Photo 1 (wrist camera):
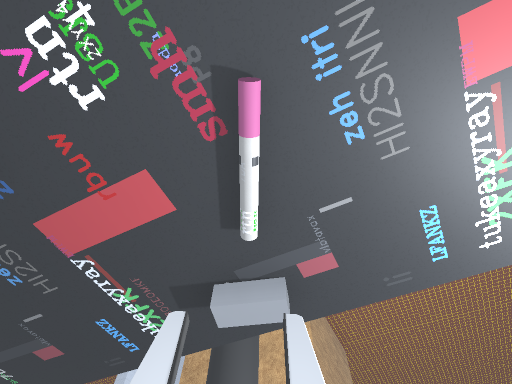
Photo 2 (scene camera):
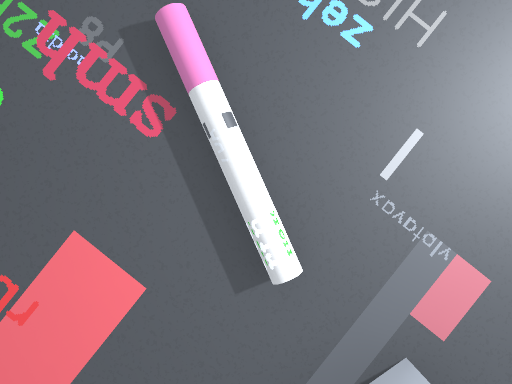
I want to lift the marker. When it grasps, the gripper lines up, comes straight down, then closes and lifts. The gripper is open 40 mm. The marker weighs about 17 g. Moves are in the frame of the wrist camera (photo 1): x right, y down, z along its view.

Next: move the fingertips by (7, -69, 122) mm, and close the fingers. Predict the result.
It's held firmly, and lifts cleanly.

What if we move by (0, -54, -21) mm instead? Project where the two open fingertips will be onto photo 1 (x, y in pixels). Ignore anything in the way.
(175, 188) and (288, 190)

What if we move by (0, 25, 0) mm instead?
(188, 374) and (283, 377)
